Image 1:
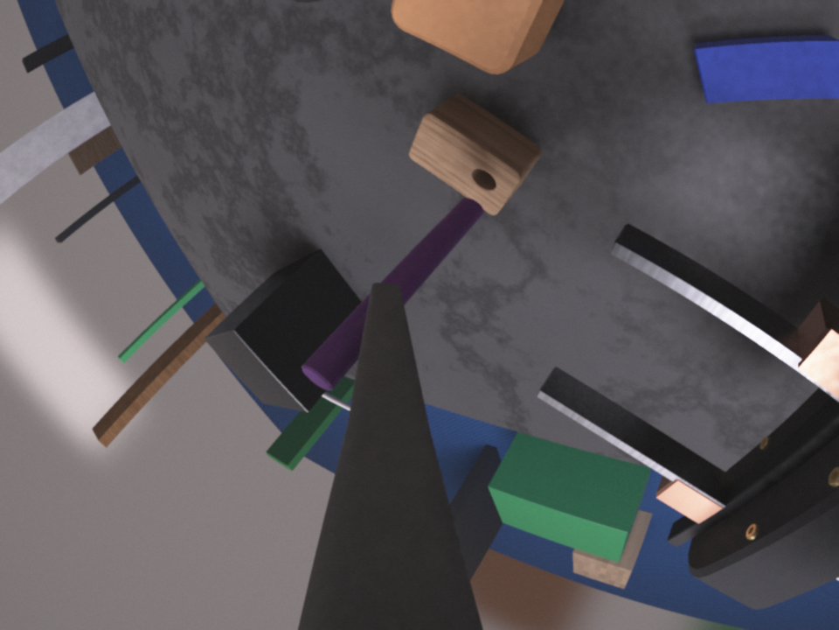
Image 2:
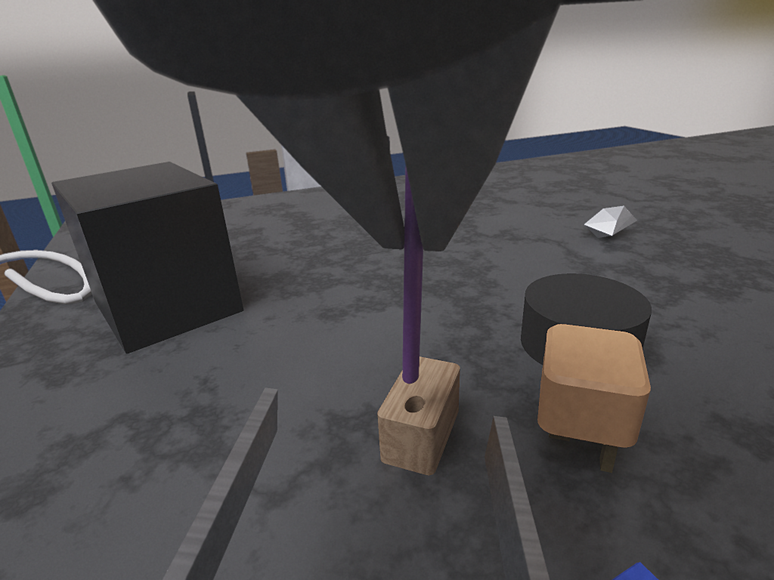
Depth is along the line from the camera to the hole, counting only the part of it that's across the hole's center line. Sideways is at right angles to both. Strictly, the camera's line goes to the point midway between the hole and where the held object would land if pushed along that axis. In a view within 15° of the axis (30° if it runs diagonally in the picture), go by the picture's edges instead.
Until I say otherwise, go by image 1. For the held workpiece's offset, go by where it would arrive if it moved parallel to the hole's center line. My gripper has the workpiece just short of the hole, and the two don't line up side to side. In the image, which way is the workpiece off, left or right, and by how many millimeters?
Right, 3.5 mm
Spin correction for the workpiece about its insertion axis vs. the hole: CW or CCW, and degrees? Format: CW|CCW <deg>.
CW 8
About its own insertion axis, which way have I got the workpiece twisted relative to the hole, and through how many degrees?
Counterclockwise, through 8 degrees.
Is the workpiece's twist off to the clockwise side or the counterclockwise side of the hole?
counterclockwise
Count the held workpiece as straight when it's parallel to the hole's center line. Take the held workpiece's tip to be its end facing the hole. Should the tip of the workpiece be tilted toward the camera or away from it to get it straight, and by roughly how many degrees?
Toward the camera, 2°
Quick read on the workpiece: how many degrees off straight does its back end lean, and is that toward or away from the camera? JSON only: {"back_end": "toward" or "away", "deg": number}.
{"back_end": "toward", "deg": 2}
